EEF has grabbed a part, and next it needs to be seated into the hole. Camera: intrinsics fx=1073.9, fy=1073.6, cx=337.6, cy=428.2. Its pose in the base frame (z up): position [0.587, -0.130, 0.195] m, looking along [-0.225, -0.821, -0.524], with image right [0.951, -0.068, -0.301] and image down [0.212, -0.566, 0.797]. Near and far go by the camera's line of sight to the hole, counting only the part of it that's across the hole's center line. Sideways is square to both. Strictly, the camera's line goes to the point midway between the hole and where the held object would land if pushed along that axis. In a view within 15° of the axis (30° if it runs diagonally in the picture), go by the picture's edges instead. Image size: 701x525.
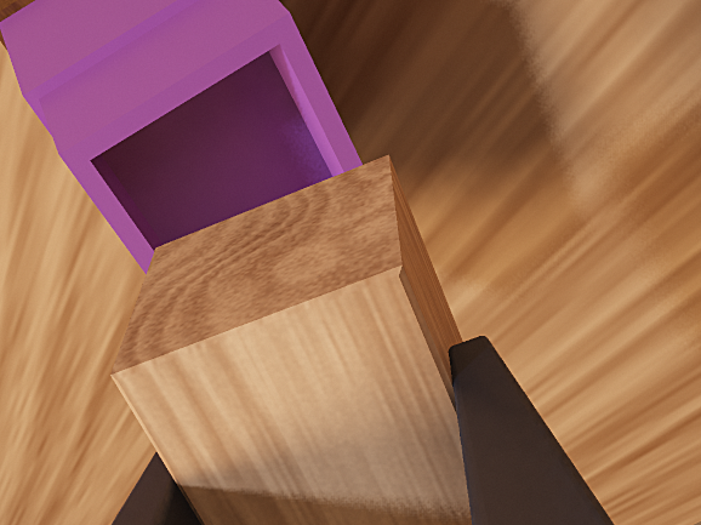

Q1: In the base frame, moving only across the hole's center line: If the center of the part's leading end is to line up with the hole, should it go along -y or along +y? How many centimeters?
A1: +y, 0.05 cm
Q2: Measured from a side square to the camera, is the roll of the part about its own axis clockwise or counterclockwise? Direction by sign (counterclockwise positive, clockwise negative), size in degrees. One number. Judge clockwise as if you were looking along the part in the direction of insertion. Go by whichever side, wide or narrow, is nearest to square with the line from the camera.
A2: 22
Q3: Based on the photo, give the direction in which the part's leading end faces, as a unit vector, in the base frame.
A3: [-0.30, -0.38, -0.87]
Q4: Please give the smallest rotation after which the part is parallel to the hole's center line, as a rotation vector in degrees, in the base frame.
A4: [6, 18, -10]
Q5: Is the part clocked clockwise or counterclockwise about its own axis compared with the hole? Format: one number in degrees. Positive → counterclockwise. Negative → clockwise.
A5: -3
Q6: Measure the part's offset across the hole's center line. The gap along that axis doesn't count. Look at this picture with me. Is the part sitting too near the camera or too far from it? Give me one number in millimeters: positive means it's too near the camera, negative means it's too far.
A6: -0.7 mm
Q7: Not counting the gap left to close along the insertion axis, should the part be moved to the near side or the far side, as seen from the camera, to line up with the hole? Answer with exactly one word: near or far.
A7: near
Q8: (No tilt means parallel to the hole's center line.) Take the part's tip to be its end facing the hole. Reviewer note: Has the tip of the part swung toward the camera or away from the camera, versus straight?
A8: The tip has swung 16° away from the camera.
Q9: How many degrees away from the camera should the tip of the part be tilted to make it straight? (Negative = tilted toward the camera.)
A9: -16°
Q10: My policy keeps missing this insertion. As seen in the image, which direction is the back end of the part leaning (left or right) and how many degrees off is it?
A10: Left, 15 degrees
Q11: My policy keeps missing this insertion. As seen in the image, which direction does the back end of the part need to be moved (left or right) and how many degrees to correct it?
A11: Right, 15 degrees
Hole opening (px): (257, 223)
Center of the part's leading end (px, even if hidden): (341, 353)
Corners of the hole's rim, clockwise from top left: (89, 160), (280, 43), (395, 275), (238, 370)
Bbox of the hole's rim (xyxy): [89, 43, 395, 370]
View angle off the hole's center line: 33 degrees
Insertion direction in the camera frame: [-0.34, -0.61, 0.72]
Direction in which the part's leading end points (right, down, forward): [0.00, -0.54, 0.84]
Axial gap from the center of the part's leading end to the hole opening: 4.24 cm
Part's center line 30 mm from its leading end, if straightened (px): (418, 478)
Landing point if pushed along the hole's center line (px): (262, 224)
